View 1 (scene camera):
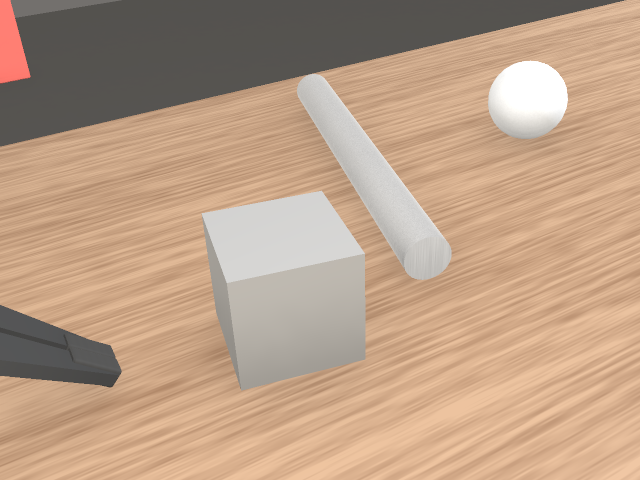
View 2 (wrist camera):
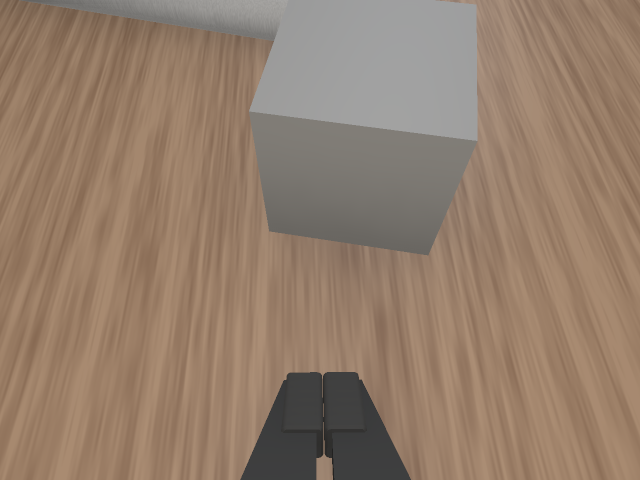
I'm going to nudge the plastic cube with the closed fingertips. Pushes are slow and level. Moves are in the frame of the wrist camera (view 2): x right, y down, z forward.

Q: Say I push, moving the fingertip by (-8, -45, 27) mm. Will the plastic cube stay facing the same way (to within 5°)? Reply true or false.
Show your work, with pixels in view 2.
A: The push goes from (322, 385) to (293, 201).
In view 2, it goes mostly up.
The center of mass is at (364, 127). Projected to the push's height, it's at (358, 171).
The push's line passes left of the center of mass.
Pushing up, left of the center of mass, turns it clockwise.
Answer: false
